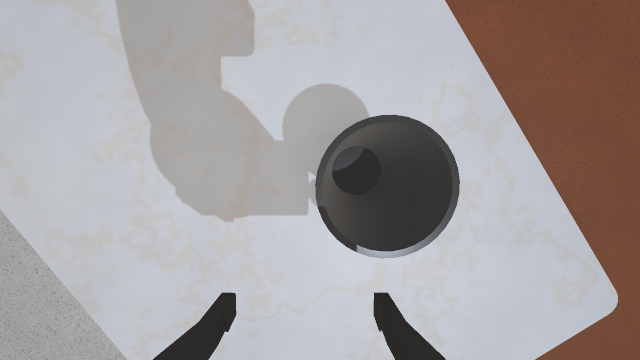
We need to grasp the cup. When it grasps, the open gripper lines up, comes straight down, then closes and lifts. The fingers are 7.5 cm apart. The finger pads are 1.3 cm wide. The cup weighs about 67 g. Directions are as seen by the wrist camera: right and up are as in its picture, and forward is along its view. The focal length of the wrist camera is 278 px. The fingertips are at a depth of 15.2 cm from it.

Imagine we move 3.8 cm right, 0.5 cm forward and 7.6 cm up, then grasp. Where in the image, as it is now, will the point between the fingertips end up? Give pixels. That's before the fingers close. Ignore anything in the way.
(373, 164)

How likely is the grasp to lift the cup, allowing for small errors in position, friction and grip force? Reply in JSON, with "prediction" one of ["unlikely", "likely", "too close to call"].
{"prediction": "too close to call"}

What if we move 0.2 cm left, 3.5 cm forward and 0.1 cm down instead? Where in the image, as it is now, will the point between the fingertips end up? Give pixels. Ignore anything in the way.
(304, 282)

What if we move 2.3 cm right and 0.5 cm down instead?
(347, 312)

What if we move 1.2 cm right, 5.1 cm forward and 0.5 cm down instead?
(325, 279)

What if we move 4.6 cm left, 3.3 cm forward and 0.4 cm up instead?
(239, 275)

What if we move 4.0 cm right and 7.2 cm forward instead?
(359, 263)

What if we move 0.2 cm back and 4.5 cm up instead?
(304, 222)

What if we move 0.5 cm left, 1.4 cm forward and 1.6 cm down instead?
(297, 319)

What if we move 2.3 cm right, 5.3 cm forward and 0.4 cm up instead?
(340, 265)
